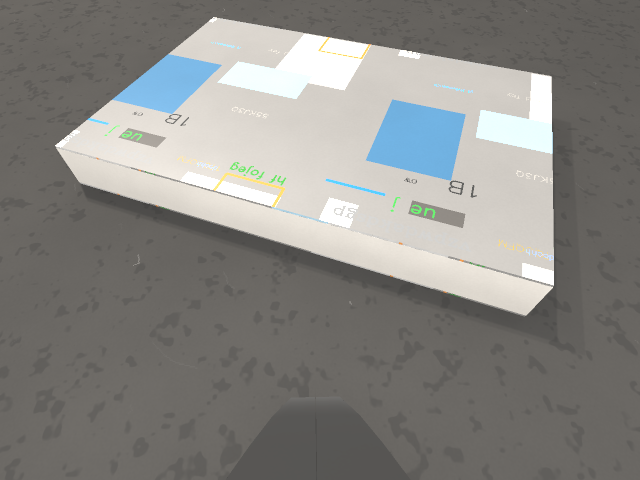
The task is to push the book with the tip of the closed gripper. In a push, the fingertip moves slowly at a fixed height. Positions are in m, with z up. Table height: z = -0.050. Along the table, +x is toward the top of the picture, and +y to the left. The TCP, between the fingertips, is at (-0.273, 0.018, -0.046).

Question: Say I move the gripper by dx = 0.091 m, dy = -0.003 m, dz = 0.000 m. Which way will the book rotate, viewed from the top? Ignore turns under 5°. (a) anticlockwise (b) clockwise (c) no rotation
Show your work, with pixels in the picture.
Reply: The push goes from (315, 403) to (323, 184).
In the picture, it goes mostly up.
The center of mass is at (327, 127). Projected to the push's height, it's at (327, 137).
The push's line passes through the center of mass.
Pushing up, through the center of mass, slides it with almost no turn.
Answer: c
